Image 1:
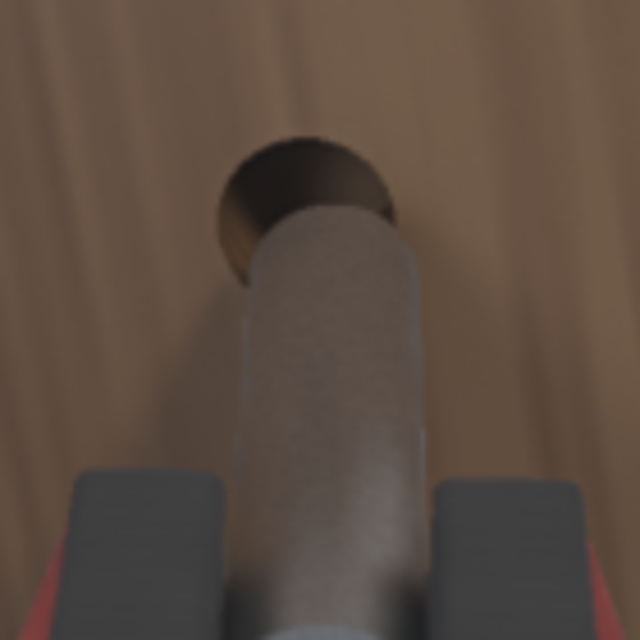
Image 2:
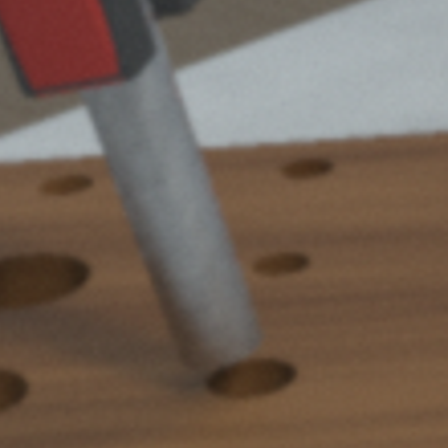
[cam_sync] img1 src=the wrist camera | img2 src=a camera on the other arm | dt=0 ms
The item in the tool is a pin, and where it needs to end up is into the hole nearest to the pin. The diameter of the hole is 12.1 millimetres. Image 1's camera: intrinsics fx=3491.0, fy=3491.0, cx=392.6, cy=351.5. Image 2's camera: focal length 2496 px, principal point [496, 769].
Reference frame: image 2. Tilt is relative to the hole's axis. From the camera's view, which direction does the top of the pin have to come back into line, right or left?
Right
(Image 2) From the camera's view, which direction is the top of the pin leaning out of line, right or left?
Left
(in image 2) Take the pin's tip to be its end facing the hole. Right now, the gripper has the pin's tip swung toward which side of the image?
Right
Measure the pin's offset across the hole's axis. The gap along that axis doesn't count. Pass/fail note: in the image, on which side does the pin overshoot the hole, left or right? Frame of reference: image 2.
Left
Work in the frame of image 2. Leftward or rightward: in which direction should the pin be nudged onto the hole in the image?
Rightward
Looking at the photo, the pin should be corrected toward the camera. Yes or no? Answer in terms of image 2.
No
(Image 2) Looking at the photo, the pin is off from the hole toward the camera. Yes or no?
Yes
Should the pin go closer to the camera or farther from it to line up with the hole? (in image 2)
Farther
